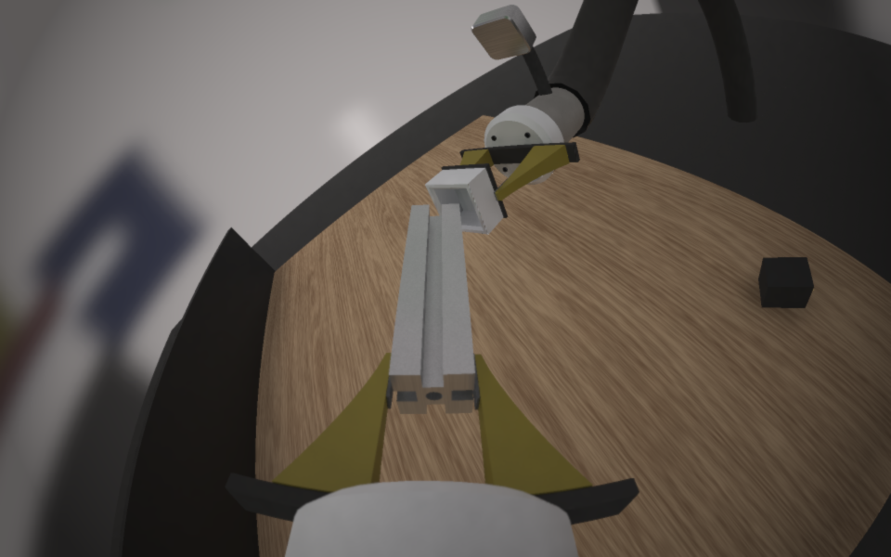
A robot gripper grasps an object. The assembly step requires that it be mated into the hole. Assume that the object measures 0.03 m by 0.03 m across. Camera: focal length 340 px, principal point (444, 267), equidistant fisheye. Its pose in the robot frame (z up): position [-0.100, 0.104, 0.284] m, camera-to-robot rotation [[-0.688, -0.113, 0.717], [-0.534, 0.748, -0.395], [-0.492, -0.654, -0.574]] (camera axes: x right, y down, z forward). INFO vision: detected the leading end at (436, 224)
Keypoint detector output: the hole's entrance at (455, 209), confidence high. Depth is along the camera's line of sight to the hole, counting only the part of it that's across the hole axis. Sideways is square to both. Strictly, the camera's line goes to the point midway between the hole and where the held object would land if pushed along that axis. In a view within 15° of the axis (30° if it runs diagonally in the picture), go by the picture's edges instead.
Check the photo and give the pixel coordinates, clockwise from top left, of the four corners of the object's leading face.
(411, 205), (459, 203), (459, 243), (415, 244)
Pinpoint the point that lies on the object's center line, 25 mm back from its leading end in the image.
(436, 246)
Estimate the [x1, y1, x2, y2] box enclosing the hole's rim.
[431, 190, 480, 228]
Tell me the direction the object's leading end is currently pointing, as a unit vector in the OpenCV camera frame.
[-0.01, -0.62, 0.79]
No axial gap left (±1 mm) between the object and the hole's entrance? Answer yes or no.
no
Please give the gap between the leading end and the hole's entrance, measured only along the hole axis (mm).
22.3
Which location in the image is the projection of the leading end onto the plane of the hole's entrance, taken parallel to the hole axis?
(456, 205)
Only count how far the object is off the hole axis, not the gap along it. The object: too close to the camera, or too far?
Too close
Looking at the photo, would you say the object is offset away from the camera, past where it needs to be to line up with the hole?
No
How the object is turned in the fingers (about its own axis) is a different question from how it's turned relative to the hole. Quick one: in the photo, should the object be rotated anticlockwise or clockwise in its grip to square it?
It should be rotated clockwise in its grip.
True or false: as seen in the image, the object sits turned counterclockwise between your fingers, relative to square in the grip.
True
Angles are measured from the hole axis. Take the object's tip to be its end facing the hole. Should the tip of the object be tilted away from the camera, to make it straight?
No
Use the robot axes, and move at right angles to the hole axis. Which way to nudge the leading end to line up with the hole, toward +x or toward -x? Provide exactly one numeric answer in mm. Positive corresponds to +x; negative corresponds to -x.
1.9
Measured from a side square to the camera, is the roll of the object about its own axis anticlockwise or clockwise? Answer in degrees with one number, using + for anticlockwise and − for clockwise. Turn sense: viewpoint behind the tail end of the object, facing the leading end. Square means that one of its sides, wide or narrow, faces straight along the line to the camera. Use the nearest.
3
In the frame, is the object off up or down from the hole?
up
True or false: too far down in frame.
False
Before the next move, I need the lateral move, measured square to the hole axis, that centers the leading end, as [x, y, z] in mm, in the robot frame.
[1.9, 0.4, -2.7]
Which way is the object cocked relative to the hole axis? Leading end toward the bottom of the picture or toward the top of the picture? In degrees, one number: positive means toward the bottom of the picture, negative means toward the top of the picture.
-21
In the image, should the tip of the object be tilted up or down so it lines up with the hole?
down
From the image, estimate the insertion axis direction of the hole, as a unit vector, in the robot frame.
[0.00, -0.99, -0.13]
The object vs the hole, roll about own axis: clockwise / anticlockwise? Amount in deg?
21° clockwise
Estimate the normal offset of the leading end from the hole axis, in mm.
3.3
